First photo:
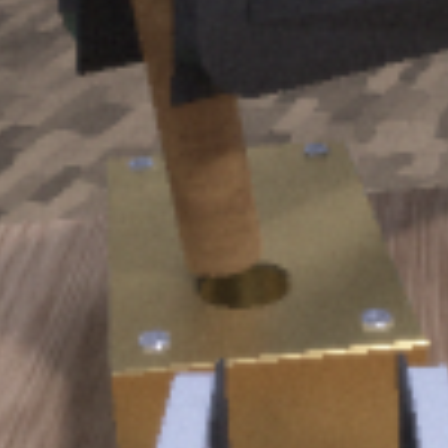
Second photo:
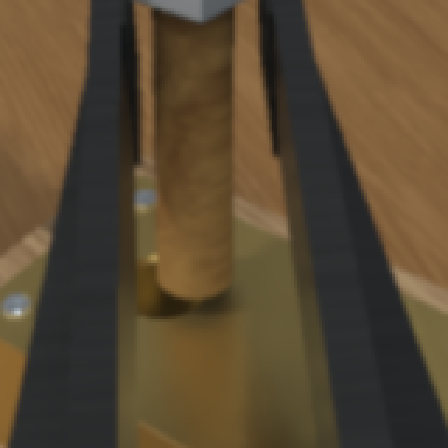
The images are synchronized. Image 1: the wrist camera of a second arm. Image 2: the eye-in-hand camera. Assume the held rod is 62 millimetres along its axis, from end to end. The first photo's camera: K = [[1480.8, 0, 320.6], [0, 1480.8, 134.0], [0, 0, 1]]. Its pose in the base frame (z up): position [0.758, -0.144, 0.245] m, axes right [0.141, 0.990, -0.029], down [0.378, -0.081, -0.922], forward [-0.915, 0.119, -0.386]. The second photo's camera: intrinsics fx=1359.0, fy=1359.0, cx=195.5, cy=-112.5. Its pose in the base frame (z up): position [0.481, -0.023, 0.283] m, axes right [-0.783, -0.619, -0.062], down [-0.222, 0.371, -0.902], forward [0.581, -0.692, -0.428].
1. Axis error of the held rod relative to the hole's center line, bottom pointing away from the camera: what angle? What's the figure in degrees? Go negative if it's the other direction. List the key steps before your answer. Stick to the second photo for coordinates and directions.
If it were straight, the held rod would be seen about 49° from end-on
It's seen about 54° from end-on
Its tail end leans 54 - 49 = 5° away from the camera, so its bottom points towards the camera
Answer: -5
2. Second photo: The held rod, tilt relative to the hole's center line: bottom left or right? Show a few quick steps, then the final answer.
Bottom at (195, 274)
30 mm back along its center line: (193, 83)
If it were straight, that would be at (180, 95)
The difference has a component of 14.3 px right
At about 7.62 px/mm, that's 14.3 / 7.62 = 1.9 mm
Its tail end leans asin(1.9 / 30) = 4° that way, so its bottom points left
Answer: Left
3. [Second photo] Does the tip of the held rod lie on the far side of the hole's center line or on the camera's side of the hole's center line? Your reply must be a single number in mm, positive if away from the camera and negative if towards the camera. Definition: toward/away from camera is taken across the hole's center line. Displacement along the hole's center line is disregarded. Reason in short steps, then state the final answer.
The second photo: bottom at (195, 274), hole at (163, 285)
The first photo: bottom at (224, 256), hole at (244, 283)
Let g be the gap along the axis, d the offset away from the second photo's camera, and s the offset to the right in the second photo
s ≈ 4.5 mm
In the second photo it looks 1.0 mm out along the axis: 0.75 g + 0.66 d - 0.01 s = 1.0
In the first photo it looks 3.9 mm out along the axis: 0.88 g - 0.34 d + 0.33 s = 3.9
Solving: g = 2.3 mm, d = -1.1 mm
Answer: -1.1
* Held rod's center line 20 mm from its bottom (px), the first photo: (199, 122)
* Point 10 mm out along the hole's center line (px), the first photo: (240, 216)
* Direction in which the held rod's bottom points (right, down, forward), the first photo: [0.14, 0.90, 0.41]
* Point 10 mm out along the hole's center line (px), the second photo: (158, 228)
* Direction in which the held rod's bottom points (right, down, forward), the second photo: [0.01, 0.94, 0.34]
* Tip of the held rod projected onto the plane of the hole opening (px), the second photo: (196, 287)
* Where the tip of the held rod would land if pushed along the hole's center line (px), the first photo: (225, 271)
